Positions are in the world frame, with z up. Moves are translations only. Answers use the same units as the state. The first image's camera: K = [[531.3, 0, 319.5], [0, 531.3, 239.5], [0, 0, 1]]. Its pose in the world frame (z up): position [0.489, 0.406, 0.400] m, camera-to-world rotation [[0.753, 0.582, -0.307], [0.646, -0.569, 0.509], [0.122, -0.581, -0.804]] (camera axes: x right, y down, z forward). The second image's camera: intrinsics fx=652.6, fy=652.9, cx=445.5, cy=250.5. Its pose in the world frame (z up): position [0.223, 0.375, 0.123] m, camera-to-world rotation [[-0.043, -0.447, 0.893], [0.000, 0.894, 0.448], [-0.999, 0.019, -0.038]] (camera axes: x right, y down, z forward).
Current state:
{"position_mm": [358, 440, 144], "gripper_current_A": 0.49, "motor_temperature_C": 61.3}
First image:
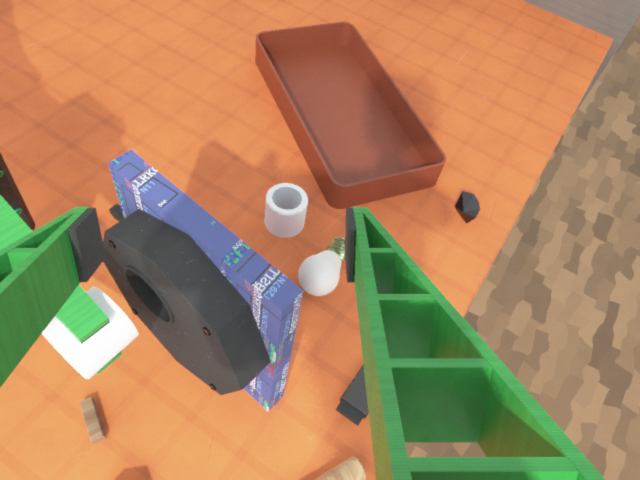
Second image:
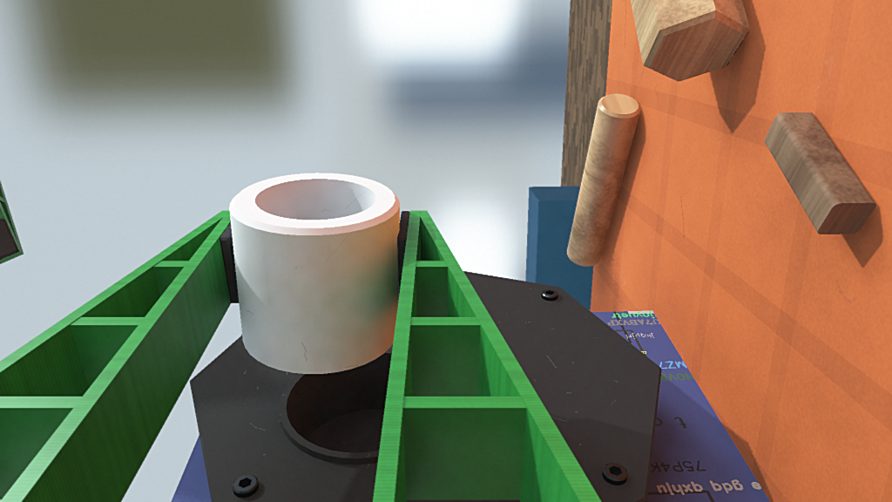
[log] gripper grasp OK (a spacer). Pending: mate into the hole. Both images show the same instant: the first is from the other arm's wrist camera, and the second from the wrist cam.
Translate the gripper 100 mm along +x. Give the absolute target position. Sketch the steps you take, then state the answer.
Now at [358, 440, 144]
Move by [100, 0, 0]
x: 358 + 100 = 458
y: 440 + 0 = 440
z: 144 + 0 = 144
Final answer: [458, 440, 144]
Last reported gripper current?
0.49 A
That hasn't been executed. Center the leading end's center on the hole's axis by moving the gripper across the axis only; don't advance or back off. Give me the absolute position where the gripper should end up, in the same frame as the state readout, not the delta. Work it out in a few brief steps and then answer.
Now at [358, 440, 144]
Move by [0, 0, -9]
x: 358 + 0 = 358
y: 440 + 0 = 440
z: 144 - 9 = 135
Final answer: [358, 440, 135]
